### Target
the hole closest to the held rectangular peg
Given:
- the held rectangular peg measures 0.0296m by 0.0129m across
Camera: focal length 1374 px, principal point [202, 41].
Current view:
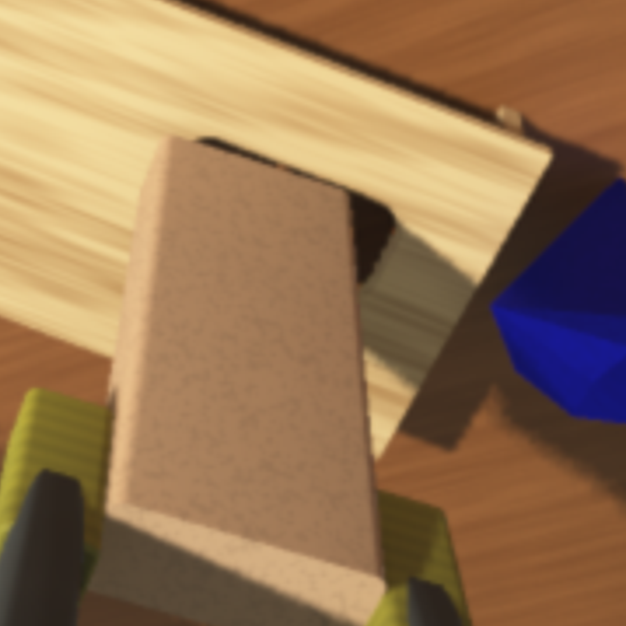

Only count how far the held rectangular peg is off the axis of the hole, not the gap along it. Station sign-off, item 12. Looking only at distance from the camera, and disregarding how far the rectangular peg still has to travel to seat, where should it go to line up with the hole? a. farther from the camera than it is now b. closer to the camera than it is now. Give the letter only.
a

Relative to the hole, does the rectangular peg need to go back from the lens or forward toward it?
Back from the lens, 5.7 mm.

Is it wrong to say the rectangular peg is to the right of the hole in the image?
Yes

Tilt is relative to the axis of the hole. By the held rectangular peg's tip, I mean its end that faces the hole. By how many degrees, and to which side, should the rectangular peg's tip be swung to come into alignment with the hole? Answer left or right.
5 degrees, right
